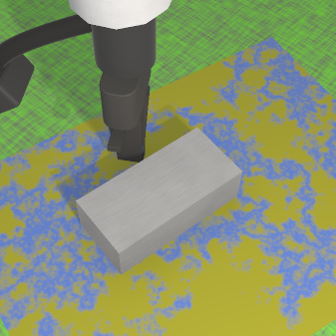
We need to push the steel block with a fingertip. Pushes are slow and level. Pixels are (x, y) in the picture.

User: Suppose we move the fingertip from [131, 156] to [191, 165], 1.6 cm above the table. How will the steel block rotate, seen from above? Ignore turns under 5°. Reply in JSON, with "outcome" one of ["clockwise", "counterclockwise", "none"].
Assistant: {"outcome": "clockwise"}
